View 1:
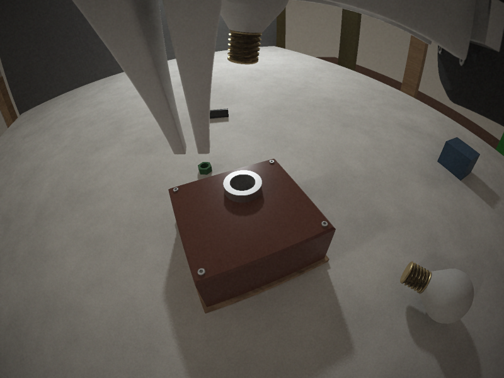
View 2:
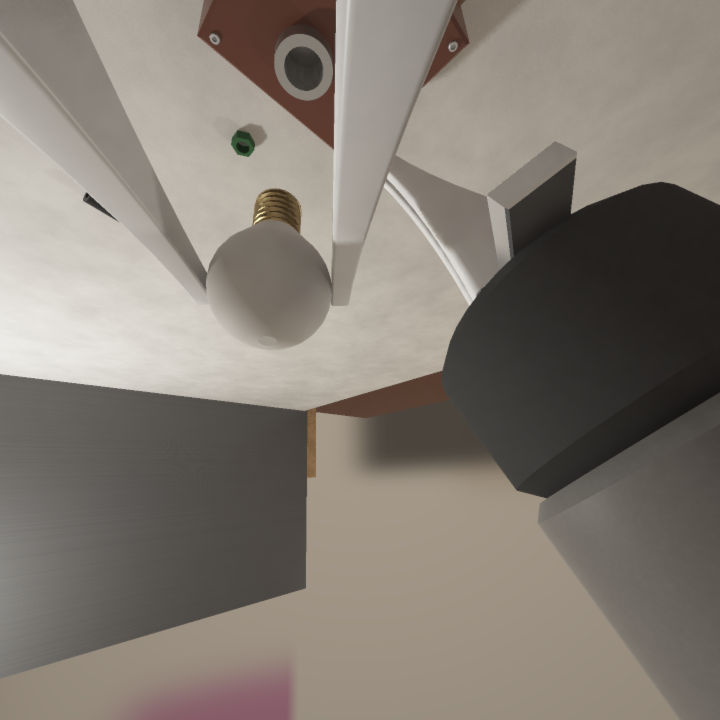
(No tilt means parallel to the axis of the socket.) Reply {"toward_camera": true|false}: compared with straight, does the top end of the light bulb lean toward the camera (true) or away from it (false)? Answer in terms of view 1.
{"toward_camera": true}

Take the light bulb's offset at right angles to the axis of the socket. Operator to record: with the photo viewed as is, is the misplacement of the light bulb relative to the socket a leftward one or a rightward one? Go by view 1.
Rightward

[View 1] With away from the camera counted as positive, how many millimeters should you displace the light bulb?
-7.5 mm

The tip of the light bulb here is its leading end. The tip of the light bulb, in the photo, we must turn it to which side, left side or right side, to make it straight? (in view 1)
right
